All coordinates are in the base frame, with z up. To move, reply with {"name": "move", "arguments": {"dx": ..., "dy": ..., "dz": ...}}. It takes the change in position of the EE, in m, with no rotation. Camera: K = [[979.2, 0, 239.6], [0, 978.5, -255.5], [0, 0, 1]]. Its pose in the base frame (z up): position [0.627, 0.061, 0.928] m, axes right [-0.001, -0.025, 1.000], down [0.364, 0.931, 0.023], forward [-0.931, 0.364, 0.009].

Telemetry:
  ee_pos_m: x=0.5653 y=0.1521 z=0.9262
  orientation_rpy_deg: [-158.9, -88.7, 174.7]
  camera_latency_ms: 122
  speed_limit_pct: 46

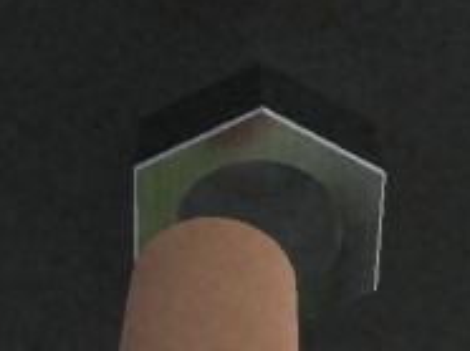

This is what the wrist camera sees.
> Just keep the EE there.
{"name": "move", "arguments": {"dx": 0.0000, "dy": 0.0000, "dz": 0.0000}}
